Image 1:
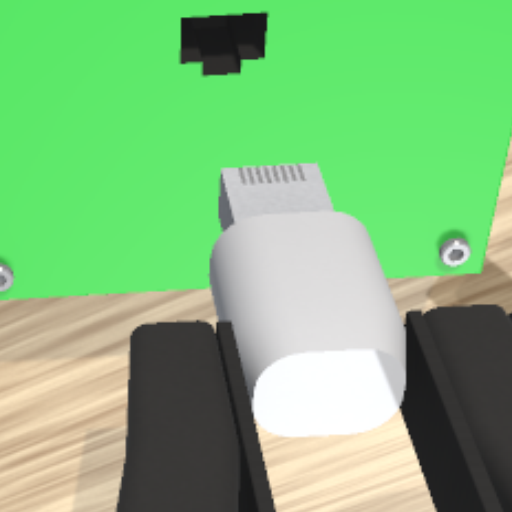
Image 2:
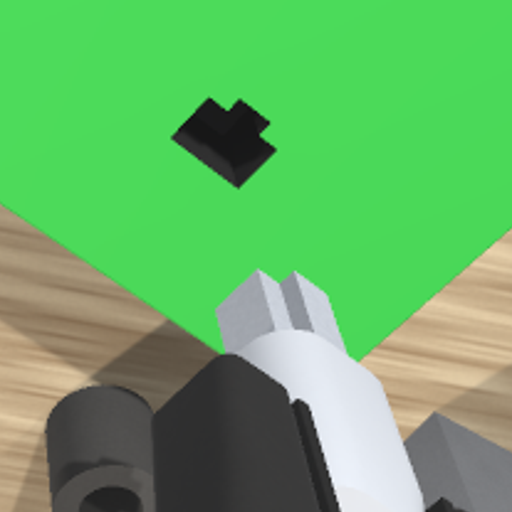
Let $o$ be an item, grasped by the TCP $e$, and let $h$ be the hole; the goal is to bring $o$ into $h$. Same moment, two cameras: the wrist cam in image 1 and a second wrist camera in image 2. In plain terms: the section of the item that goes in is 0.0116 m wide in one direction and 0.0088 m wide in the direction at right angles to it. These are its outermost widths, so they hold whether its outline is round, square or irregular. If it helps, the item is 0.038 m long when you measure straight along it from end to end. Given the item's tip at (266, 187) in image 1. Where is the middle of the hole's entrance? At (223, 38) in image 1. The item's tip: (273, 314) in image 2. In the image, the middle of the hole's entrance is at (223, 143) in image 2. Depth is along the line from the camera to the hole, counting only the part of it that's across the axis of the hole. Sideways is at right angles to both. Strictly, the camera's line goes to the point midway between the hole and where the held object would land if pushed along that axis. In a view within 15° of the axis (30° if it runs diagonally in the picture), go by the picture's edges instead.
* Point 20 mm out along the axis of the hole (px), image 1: (244, 108)
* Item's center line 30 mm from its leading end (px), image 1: (313, 343)
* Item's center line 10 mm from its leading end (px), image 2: (289, 367)
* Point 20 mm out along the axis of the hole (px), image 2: (246, 223)
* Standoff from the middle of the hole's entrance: 39.3 mm
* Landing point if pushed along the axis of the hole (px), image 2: (224, 145)
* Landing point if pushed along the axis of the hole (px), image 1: (221, 37)
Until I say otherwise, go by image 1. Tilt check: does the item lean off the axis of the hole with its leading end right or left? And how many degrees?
0 degrees
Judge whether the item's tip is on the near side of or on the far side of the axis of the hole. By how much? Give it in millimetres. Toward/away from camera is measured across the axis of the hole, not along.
Near side, 0.2 mm
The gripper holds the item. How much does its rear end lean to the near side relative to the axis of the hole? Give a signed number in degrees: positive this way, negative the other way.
0
